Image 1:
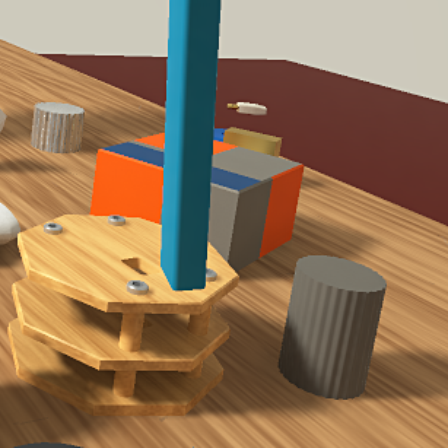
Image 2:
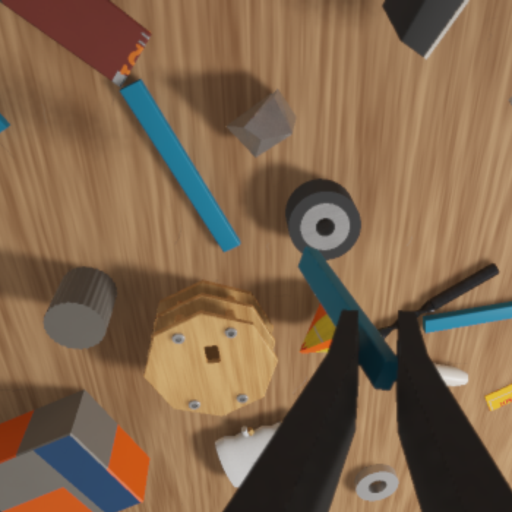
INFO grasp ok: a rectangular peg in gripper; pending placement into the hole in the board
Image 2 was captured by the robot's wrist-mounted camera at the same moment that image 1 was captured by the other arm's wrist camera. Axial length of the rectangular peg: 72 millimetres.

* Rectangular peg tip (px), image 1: (182, 275)
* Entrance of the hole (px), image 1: (140, 266)
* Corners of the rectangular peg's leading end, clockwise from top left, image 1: (159, 263), (190, 261), (206, 288), (173, 291)
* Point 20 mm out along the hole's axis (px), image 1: (151, 191)
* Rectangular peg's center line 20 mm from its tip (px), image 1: (187, 159)
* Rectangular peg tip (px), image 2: (308, 258)
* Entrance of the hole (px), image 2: (212, 354)
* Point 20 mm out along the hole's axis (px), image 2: (211, 383)
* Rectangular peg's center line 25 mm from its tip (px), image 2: (330, 291)
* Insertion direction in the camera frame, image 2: [-0.21, -0.58, 0.79]
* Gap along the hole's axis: 29.6 mm
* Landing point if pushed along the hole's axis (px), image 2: (298, 224)
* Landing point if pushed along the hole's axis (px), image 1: (157, 440)

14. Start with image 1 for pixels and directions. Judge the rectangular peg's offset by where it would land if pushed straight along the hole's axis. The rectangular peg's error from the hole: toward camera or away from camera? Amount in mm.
Toward camera, 71.1 mm.

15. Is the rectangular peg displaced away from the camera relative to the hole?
No

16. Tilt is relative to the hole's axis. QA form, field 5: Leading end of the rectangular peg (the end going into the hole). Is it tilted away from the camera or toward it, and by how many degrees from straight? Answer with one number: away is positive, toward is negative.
7.5°

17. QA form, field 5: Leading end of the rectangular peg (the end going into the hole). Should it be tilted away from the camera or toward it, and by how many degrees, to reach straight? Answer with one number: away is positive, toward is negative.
-7.5°

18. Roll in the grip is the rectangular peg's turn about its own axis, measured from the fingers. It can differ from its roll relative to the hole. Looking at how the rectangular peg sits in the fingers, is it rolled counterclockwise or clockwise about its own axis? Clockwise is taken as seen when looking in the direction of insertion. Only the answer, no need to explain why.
Clockwise

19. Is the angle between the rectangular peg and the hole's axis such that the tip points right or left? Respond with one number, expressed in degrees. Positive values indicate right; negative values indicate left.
5.5

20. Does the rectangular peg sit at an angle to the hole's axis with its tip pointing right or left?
Right

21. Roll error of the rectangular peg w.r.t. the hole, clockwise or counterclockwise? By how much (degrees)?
24.5° clockwise

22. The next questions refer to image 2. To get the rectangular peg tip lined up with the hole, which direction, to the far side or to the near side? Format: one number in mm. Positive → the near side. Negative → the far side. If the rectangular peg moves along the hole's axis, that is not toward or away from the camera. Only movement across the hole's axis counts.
-59.6

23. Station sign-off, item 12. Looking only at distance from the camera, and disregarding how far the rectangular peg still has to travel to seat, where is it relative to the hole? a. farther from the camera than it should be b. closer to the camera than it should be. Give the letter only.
b
